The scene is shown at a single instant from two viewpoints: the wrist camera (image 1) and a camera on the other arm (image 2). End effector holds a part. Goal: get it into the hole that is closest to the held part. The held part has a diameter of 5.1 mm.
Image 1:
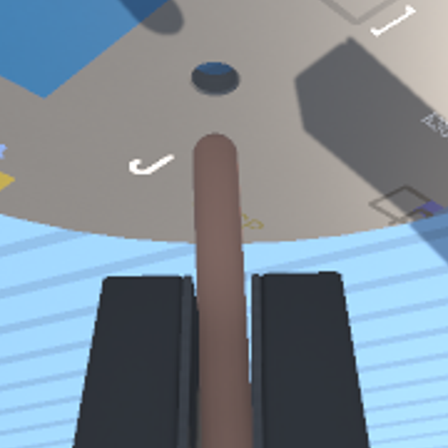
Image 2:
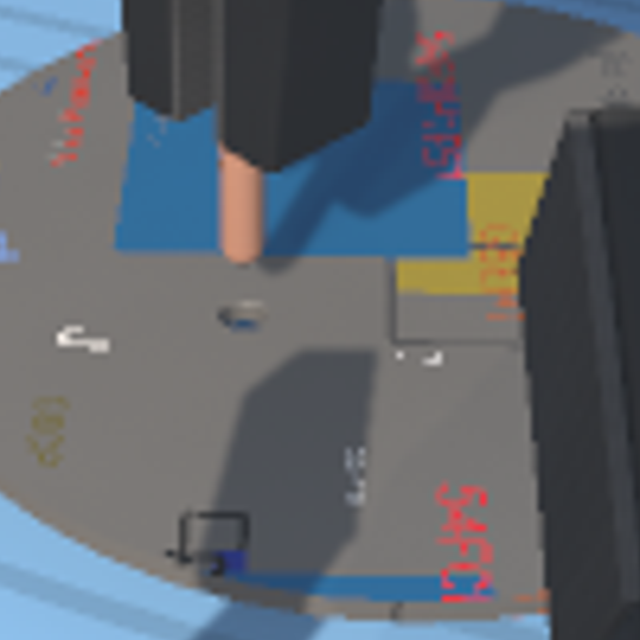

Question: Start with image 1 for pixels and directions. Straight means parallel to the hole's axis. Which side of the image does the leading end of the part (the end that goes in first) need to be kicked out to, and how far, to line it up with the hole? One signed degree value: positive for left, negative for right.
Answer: -2°

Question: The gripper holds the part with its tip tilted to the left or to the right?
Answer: The tip is tilted to the left.

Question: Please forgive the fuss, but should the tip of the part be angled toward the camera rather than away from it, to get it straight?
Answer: No

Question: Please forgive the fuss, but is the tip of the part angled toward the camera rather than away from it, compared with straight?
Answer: Yes

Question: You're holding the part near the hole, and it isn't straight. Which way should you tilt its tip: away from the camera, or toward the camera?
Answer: away
